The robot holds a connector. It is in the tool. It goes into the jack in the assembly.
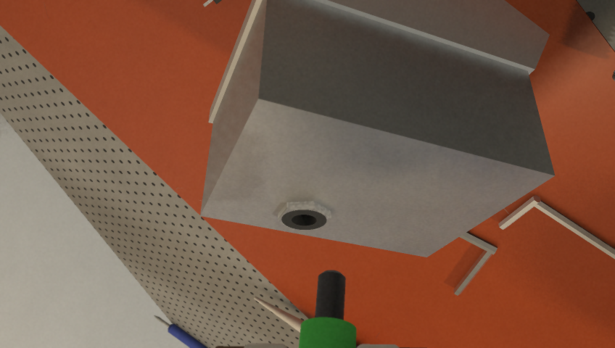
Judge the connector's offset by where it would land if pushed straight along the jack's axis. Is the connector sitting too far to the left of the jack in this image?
No

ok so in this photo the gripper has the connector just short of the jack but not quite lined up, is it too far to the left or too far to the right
too far to the right

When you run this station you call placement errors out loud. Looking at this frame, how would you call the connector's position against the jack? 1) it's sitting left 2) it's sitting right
2

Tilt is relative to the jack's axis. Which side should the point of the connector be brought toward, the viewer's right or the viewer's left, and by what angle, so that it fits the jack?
The viewer's left, 4°

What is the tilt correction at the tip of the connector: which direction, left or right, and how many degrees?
Left, 4°

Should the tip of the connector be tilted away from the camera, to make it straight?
No

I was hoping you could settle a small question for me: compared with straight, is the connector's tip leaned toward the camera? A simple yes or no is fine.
No

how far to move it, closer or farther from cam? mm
farther, 17 mm

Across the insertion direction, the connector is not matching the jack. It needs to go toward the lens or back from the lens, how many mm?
Back from the lens, 17 mm.
